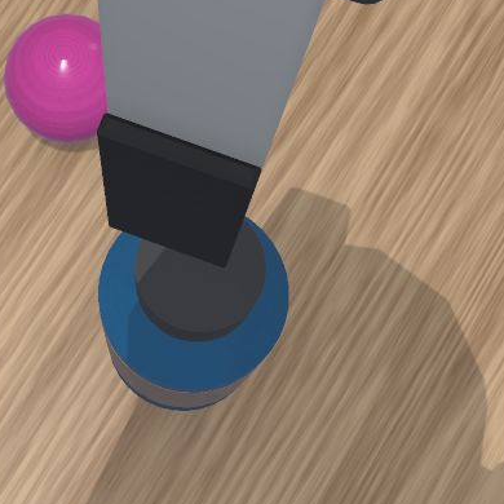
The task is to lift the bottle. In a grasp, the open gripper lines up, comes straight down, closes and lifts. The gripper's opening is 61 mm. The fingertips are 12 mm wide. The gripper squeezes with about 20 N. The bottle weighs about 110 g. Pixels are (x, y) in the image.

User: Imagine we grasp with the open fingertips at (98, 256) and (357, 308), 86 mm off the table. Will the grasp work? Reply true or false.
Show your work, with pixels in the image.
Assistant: Way in: clear.
The fingers overlap it by 21 mm from their tips.
Width at the pads: 31 mm
Once gripped, the pads press on it about 30° from head-on.
Weight: about 110 g
Center of mass: (188, 311), 2 mm horizontally from the middle of where it's gripped
The pads can hold that.
Answer: true
